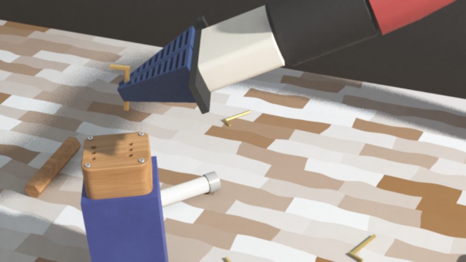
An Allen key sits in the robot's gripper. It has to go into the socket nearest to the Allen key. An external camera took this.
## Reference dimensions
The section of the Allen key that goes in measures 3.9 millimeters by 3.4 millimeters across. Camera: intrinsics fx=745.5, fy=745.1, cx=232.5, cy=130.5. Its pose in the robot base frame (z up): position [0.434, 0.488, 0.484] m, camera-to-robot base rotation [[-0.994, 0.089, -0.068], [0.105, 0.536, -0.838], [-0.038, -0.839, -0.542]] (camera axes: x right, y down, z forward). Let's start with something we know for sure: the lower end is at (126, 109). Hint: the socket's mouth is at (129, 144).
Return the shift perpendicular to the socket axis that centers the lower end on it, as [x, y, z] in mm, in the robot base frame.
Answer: [0.7, 0.7, 0.0]

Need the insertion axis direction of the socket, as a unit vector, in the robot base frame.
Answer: [0.00, 0.00, -1.00]

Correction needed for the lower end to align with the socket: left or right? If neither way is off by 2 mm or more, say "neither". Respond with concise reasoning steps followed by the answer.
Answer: Lower end at (126, 109), socket at (129, 144)
Gap along the axis ≈ 31.8 mm
Pushed straight in, it lands at (130, 143)
Its miss has a component of 1.0 px right
Scale that way ≈ 1.26 px/mm
Offset = 1.0 / 1.26 = 0.8 mm
Answer: neither

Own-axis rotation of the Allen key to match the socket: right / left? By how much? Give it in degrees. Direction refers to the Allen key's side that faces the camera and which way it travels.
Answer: Hard to tell from this view: probably between 58° left and 28° right. A closer look or another angle would help.

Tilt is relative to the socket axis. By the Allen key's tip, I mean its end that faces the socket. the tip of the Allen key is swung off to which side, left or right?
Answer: left

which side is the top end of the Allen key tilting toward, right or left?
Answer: right
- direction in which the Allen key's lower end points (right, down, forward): [-0.09, 0.85, 0.52]
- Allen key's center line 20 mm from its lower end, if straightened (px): (123, 87)
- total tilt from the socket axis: 8°
